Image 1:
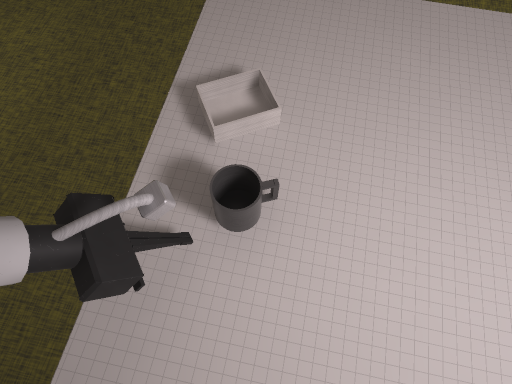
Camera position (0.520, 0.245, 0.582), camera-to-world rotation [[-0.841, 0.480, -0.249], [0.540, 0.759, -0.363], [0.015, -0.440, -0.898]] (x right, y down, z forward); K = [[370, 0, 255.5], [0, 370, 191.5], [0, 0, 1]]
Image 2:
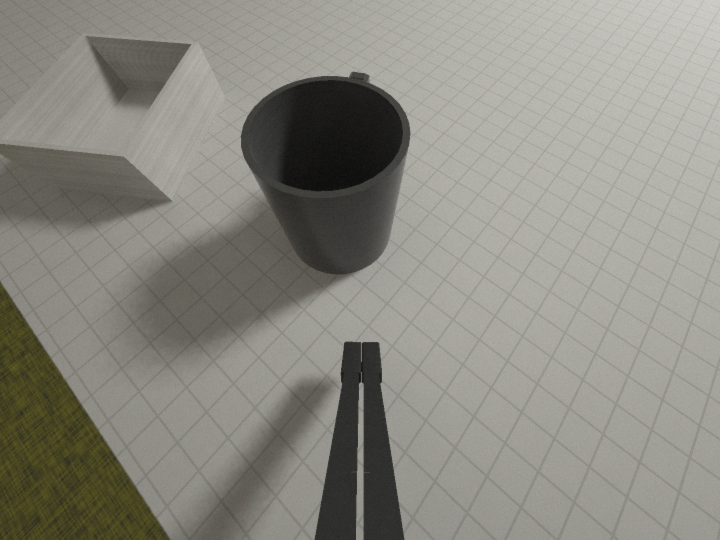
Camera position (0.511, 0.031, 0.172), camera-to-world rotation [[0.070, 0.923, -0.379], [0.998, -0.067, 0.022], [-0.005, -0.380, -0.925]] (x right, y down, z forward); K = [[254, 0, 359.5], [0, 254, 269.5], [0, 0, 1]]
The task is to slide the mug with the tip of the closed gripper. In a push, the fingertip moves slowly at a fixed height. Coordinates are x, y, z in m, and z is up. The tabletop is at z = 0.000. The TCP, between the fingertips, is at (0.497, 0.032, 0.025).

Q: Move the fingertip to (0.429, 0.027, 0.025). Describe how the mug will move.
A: It slides along with almost no turn.
